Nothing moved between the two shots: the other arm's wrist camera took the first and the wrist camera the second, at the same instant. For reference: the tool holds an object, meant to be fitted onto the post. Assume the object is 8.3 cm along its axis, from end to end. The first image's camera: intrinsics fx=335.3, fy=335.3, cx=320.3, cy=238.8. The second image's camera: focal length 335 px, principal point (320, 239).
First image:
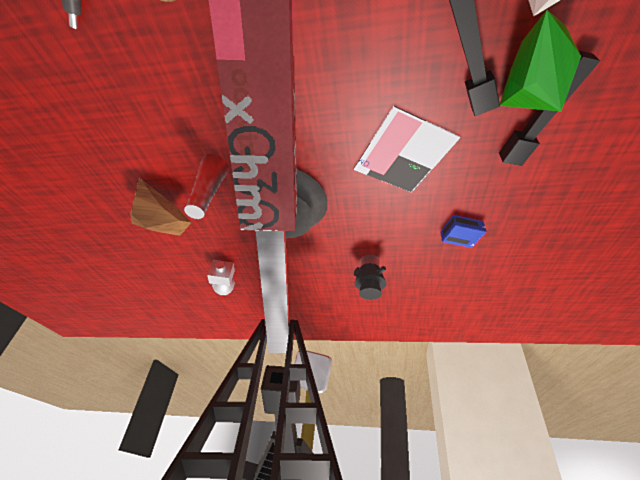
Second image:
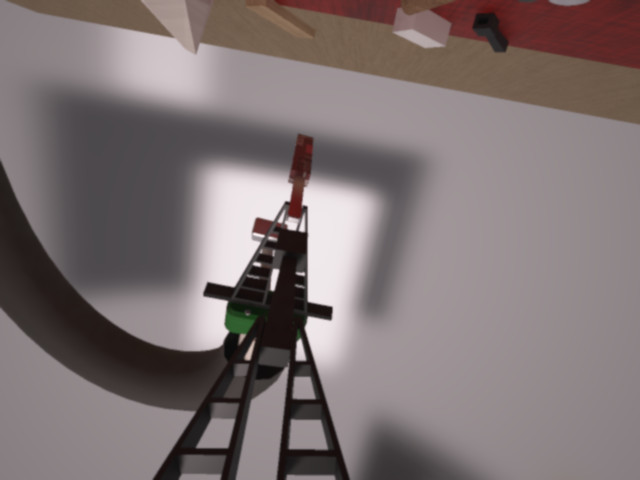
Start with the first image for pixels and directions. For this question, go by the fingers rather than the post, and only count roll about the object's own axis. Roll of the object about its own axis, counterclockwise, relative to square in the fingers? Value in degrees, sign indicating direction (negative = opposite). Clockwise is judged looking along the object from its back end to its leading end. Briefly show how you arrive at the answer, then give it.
Across its leading end, its midline runs from (263, 376) to (298, 379)
Square in the fingers, that would run from (263, 374) to (297, 382)
So it's rolled about 9° clockwise
Answer: -9
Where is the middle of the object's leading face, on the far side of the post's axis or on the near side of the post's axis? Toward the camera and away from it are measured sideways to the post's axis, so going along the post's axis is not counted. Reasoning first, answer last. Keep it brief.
Leading end at (280, 378), post at (279, 349)
Gap along the axis ≈ 25.1 mm
Pushed straight on, it lands at (278, 346)
Its miss has a component of 3.8 px to the far side
Scale that way ≈ 1.88 px/mm
Offset = 3.8 / 1.88 = 2.0 mm
Answer: far side
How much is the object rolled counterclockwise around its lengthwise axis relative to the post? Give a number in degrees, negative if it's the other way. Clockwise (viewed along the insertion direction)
4
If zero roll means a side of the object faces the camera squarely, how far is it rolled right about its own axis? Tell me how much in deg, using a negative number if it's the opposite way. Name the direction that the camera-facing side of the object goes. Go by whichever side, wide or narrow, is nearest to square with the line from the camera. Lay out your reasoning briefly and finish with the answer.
Across its leading end, its midline runs from (263, 376) to (298, 379)
Square to the camera, that would run from (262, 381) to (298, 375)
So it's rolled about 15° left
Answer: -15
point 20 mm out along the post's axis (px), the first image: (281, 375)
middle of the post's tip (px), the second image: (293, 220)
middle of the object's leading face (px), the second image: (292, 239)
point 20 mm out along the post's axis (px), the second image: (291, 236)
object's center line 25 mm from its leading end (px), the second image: (288, 265)
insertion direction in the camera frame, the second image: [0.00, -0.56, 0.83]
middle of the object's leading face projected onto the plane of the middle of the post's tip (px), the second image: (295, 218)
